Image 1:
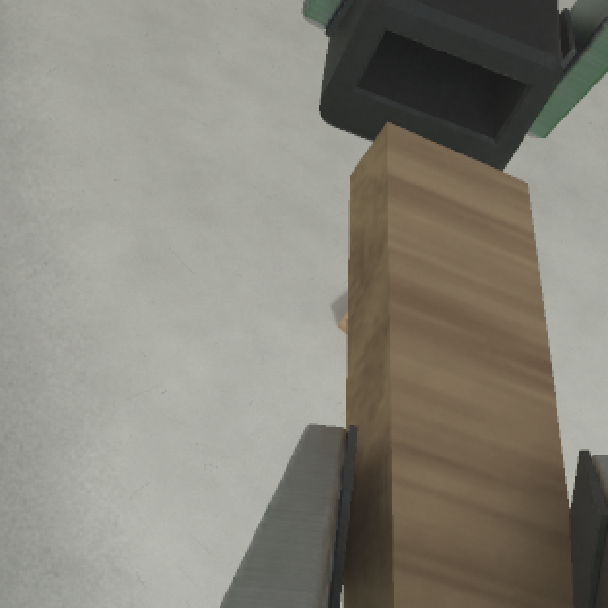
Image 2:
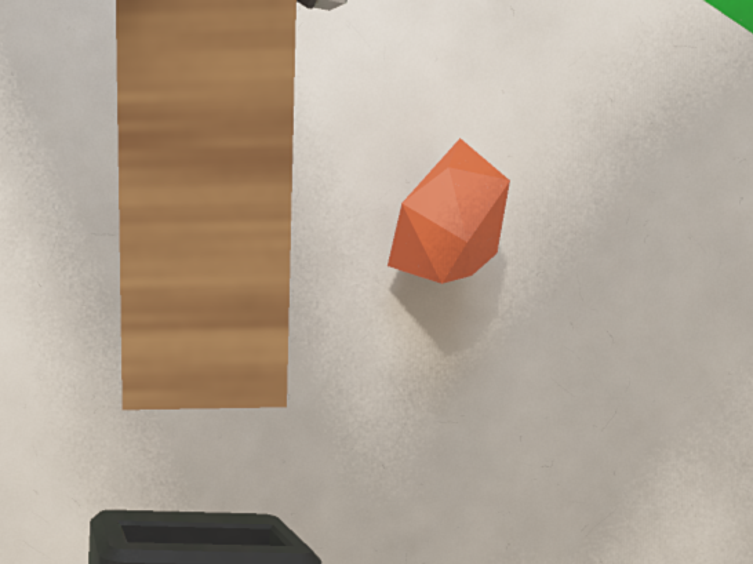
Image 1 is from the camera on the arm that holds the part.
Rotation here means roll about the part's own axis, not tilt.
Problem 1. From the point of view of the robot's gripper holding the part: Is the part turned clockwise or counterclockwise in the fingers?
clockwise
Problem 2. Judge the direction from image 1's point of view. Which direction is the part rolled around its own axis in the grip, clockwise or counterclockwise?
clockwise
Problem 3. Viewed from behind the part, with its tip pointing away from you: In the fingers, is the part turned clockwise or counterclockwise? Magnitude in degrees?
clockwise, 25°
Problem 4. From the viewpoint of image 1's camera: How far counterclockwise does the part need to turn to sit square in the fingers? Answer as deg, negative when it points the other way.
+25
